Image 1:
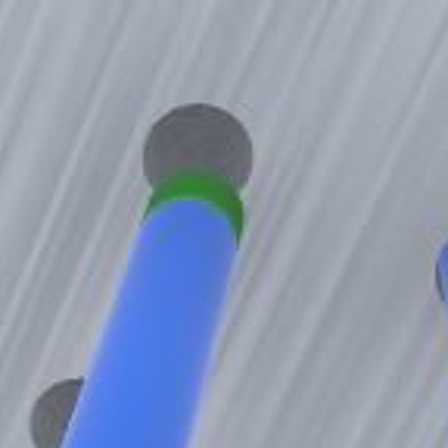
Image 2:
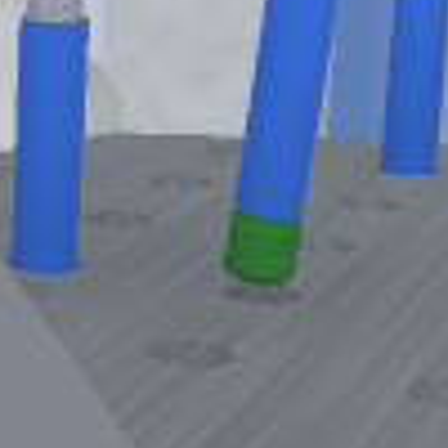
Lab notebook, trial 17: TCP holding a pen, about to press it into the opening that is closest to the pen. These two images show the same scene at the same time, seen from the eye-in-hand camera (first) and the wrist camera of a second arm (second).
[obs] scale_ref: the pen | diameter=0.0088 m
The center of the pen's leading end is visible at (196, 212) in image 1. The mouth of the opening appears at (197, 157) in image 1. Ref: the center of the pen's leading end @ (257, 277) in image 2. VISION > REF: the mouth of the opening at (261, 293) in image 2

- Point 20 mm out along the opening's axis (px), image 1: (193, 237)
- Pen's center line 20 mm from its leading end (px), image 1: (171, 296)
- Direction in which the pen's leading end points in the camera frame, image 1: [0.17, -0.43, 0.89]
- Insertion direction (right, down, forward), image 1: [0.08, -0.43, 0.90]
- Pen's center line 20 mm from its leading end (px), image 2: (282, 122)
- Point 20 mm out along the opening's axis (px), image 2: (272, 134)
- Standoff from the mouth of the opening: 0.7 mm
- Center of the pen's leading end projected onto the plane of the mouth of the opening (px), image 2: (256, 283)
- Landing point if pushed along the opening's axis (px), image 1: (196, 210)
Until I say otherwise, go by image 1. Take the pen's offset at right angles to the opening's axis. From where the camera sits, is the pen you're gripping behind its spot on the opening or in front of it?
Behind
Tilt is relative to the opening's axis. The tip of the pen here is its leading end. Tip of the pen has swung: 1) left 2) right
2
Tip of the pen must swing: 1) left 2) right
1
